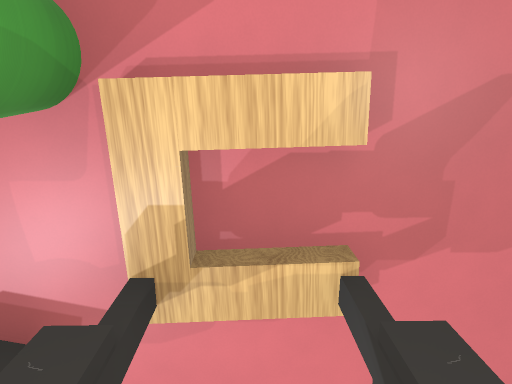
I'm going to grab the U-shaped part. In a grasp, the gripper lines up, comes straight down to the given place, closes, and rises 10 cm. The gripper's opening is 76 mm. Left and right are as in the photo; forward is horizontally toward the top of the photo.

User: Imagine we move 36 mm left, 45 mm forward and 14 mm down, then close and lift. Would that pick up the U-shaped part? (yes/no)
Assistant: yes

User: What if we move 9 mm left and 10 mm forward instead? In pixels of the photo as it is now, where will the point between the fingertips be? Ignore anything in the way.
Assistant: (226, 269)
